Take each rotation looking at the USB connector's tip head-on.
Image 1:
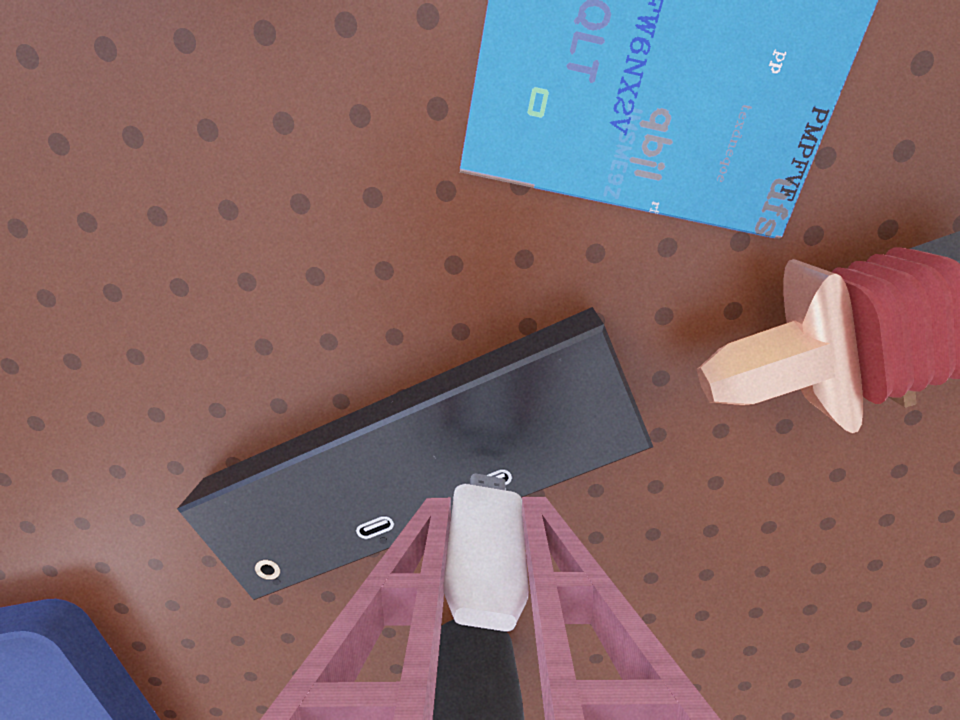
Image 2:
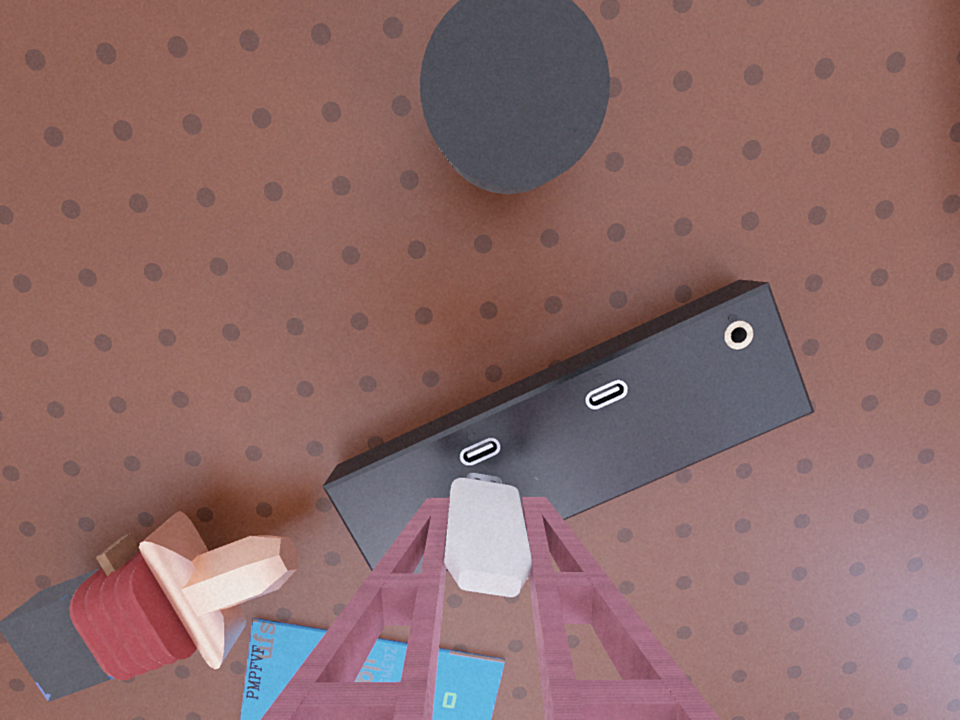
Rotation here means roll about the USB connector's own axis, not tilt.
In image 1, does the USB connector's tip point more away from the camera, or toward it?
Away
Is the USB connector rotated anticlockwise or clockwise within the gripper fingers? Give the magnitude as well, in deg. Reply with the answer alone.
Anticlockwise, 11 deg
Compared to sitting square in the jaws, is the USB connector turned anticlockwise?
Yes
